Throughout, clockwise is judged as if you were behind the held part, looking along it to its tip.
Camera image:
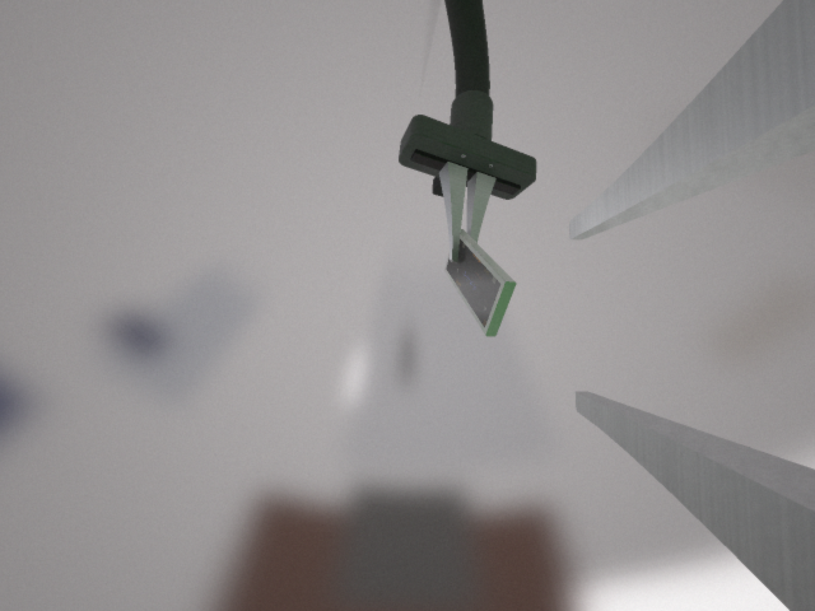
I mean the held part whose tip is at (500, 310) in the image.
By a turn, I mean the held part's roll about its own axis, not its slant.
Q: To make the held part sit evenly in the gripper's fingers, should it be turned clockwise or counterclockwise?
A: Counterclockwise
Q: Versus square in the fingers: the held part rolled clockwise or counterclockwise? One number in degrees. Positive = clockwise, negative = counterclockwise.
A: 6.7
